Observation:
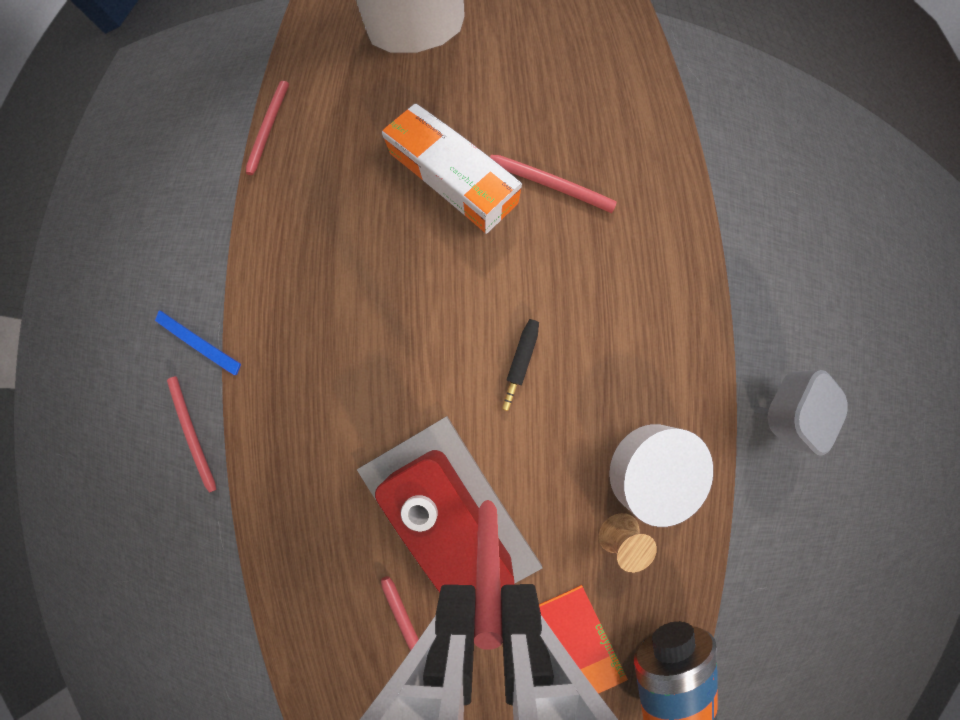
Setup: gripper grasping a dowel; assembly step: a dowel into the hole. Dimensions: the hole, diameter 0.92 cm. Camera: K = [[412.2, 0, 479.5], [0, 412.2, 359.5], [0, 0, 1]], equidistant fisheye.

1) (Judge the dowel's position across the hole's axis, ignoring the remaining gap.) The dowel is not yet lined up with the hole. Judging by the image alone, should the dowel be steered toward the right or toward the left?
Toward the left

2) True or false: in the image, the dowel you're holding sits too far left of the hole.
False

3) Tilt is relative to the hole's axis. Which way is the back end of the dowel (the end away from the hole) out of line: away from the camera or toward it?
Away from the camera

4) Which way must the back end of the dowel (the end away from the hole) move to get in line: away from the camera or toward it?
Toward it

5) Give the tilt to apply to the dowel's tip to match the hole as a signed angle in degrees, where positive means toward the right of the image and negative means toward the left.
+3°

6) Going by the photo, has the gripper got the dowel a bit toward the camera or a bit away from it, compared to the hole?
A bit toward the camera, 14.4 mm.

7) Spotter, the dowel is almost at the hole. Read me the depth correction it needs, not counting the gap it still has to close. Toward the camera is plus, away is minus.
-14.4 mm

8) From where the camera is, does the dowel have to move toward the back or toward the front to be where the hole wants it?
back
